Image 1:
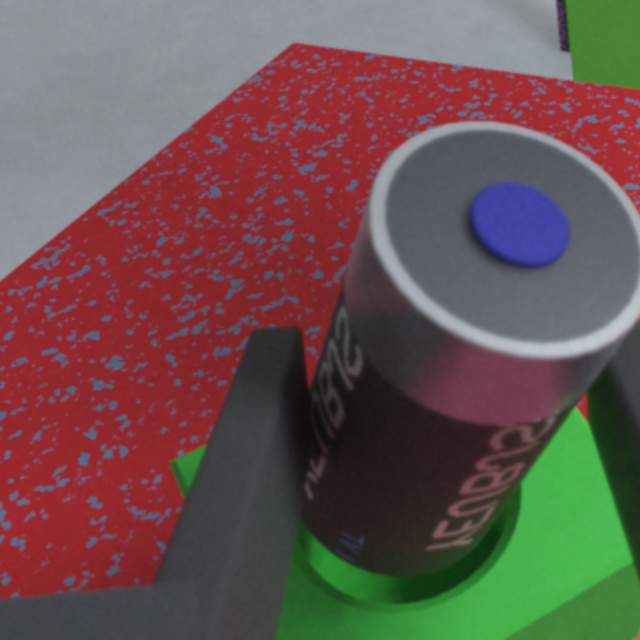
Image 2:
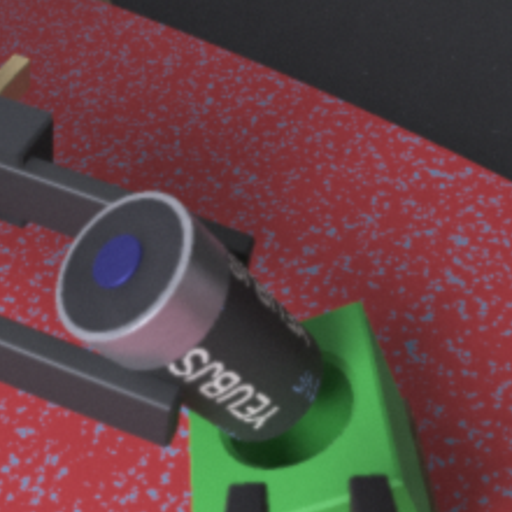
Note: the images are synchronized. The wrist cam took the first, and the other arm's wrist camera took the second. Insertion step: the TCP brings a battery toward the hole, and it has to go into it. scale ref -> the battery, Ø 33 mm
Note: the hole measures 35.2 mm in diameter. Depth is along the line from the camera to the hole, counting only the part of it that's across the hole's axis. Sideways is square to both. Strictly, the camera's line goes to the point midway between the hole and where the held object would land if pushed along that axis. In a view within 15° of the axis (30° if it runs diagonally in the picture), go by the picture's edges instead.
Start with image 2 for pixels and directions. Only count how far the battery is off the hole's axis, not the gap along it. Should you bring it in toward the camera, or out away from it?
In toward the camera
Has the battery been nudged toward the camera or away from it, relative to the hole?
Away from it
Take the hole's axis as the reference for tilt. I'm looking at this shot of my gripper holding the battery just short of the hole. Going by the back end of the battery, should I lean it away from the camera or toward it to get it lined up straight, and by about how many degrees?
Away from the camera, 12°
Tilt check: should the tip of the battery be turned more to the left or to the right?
left
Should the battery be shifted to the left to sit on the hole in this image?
No
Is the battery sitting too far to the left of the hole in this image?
Yes
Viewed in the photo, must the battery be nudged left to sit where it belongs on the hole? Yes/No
No
